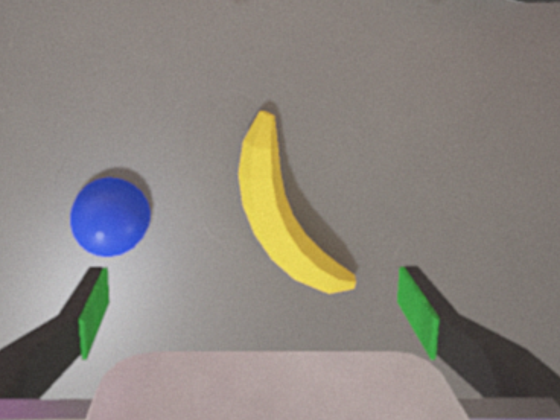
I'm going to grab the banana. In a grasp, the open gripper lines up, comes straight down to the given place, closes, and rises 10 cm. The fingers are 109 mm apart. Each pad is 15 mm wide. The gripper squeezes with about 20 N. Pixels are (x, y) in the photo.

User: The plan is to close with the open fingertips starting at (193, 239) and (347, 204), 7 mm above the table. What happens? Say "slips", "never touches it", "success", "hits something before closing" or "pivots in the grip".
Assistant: success
